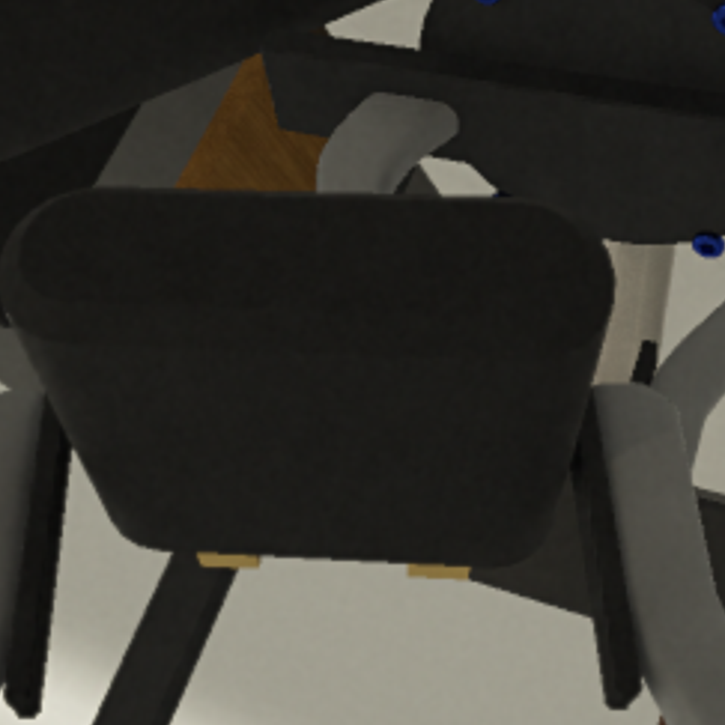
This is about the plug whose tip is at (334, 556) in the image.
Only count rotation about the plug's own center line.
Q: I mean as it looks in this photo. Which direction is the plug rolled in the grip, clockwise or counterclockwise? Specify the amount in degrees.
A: clockwise, 4.8°
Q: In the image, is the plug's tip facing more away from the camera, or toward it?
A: away
